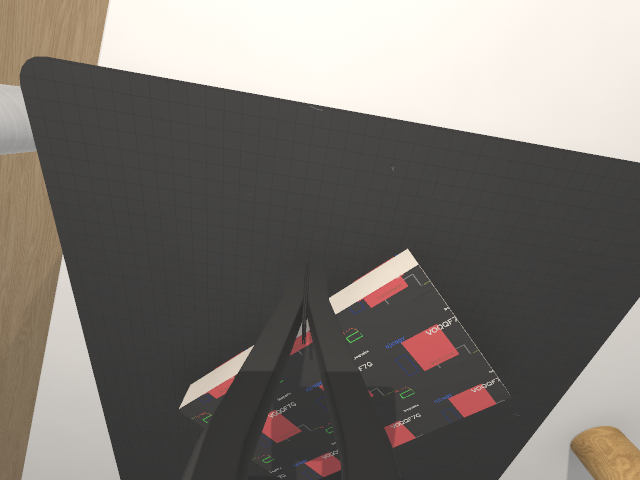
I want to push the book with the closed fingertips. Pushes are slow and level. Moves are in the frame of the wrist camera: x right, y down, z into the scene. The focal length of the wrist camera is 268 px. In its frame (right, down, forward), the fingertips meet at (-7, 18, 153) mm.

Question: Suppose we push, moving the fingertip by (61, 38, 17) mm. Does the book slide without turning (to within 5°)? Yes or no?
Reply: No
